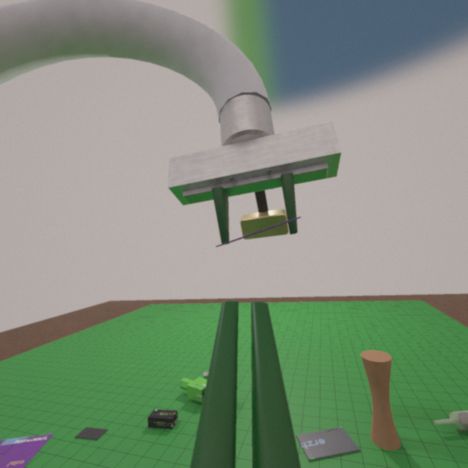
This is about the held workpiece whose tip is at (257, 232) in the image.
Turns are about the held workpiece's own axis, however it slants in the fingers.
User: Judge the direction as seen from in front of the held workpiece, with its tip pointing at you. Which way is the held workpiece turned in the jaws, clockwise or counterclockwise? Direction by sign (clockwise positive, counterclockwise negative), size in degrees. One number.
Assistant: -10

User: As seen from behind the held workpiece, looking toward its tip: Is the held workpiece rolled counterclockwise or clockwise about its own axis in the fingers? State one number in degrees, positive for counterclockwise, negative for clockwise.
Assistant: -10

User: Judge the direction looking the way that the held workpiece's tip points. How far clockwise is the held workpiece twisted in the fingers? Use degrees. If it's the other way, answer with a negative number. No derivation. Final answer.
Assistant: 10
